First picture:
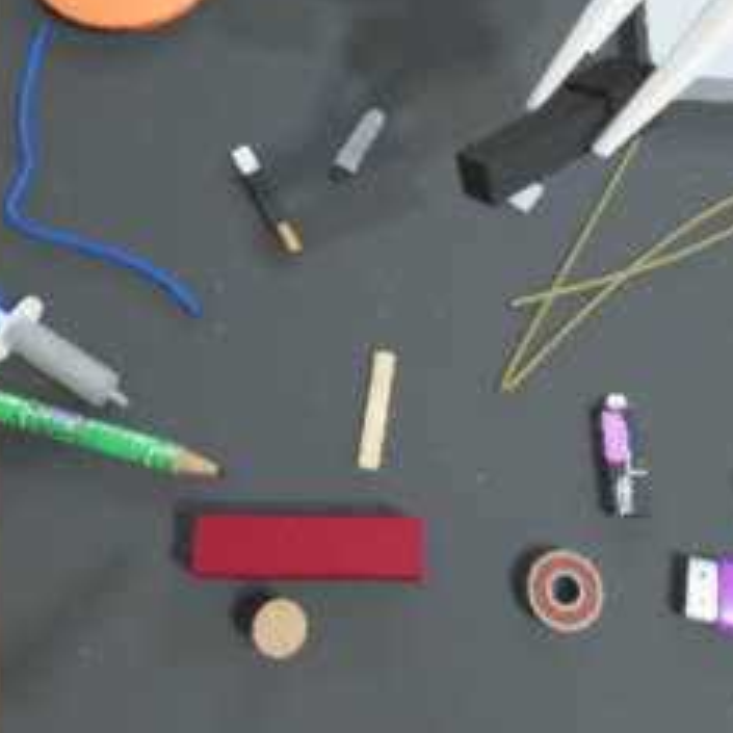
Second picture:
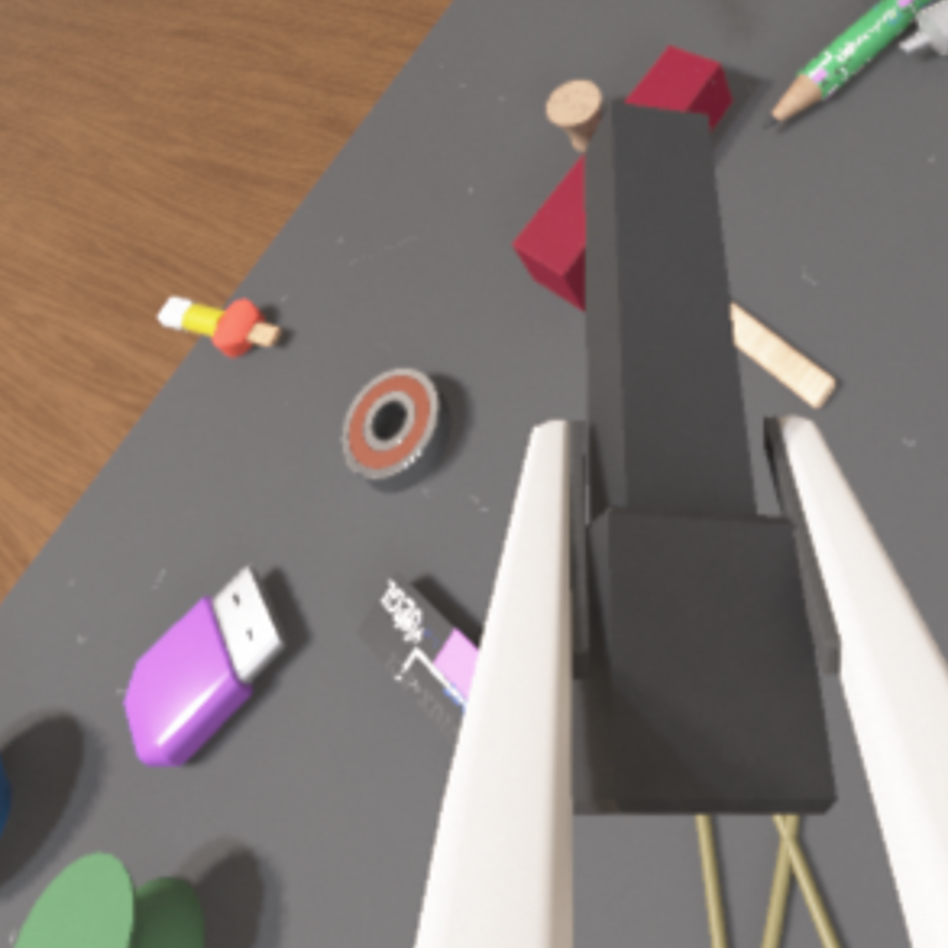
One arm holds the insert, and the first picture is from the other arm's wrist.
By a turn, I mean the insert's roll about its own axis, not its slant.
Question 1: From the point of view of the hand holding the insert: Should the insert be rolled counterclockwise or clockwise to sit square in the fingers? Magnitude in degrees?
Counterclockwise, 16°
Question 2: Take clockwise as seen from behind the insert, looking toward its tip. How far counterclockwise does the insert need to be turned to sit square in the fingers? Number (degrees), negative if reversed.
16
